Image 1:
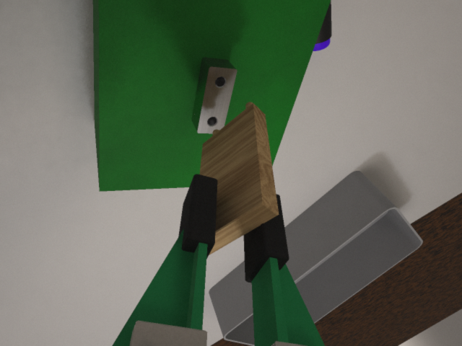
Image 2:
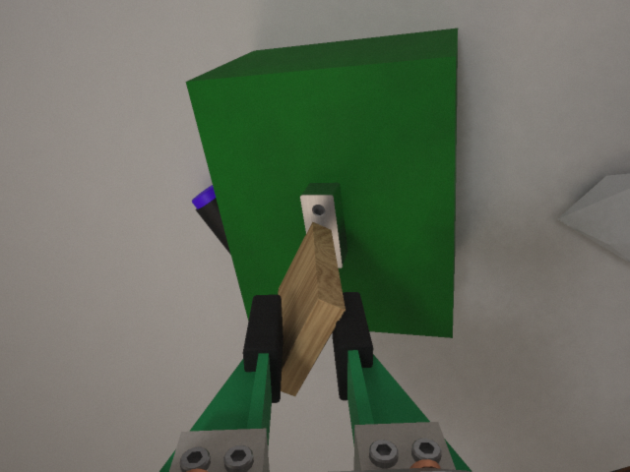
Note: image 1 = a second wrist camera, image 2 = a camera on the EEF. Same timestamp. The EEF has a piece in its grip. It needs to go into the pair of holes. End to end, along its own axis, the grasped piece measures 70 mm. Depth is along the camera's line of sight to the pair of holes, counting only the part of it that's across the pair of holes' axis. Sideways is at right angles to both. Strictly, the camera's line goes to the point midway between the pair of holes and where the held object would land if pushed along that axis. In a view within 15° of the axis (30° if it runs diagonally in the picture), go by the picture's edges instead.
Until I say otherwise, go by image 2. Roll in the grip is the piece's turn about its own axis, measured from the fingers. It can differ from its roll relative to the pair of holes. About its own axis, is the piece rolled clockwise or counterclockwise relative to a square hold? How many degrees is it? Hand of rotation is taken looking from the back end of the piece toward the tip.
clockwise, 26.7°
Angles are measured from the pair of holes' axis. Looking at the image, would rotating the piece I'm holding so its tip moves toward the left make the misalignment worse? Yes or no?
Yes
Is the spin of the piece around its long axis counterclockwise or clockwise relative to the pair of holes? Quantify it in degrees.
clockwise, 32.5°
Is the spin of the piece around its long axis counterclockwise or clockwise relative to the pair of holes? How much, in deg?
clockwise, 32.5°
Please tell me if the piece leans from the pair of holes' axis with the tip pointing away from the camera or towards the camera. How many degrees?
away, 15.3°
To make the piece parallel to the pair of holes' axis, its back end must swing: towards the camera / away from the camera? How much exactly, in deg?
away, 15.3°
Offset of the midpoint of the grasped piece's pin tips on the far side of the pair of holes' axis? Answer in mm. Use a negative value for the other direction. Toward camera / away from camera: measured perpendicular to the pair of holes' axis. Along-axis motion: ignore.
1
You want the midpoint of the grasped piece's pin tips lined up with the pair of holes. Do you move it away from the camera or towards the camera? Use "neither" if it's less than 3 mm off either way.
neither
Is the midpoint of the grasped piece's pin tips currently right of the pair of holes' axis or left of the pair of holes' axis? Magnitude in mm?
left, 3 mm
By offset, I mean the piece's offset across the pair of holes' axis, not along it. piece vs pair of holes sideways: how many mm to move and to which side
3 mm, right
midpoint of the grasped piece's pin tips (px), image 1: (232, 119)
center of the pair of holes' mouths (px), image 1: (216, 102)
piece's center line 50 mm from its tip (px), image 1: (233, 190)
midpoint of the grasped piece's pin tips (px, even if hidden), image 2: (304, 250)
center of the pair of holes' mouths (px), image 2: (321, 232)
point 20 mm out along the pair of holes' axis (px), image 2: (309, 256)
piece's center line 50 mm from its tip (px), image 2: (305, 313)
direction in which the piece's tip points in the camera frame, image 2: [-0.03, -0.38, 0.93]
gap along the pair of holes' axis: 16 mm
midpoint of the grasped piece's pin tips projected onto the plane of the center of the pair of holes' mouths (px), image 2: (314, 231)
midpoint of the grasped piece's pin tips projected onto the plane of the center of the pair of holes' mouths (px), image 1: (222, 103)
